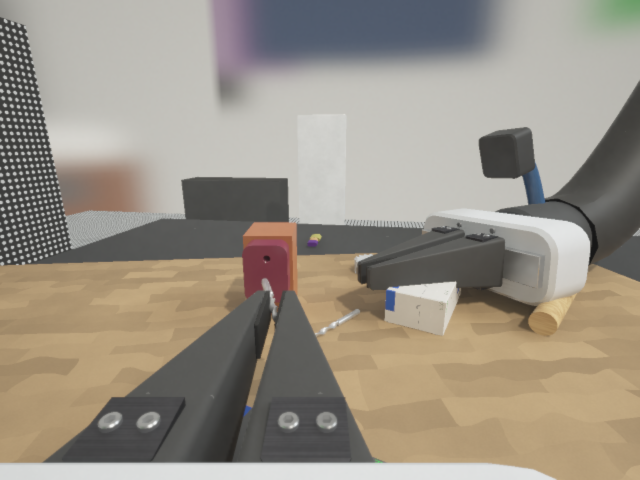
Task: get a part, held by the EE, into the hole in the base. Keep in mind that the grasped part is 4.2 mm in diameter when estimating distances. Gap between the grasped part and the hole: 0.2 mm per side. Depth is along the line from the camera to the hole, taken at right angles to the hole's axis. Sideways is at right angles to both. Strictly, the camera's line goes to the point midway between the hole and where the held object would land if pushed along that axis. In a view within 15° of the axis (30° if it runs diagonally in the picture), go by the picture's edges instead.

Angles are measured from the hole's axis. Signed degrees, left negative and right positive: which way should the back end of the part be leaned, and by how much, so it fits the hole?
-12°
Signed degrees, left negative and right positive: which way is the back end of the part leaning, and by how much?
+12°
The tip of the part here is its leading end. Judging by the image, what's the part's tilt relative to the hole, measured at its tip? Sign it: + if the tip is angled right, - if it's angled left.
-12°
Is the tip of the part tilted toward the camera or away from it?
away
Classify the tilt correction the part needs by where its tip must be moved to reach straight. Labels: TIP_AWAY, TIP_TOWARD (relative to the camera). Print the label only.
TIP_TOWARD
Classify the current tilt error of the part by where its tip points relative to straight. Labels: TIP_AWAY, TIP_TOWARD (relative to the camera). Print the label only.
TIP_AWAY
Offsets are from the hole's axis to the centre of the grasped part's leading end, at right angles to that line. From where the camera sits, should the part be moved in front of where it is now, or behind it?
in front
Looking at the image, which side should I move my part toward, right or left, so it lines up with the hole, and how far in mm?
Left, 5 mm
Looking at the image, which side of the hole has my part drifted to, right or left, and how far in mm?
Right, 5 mm
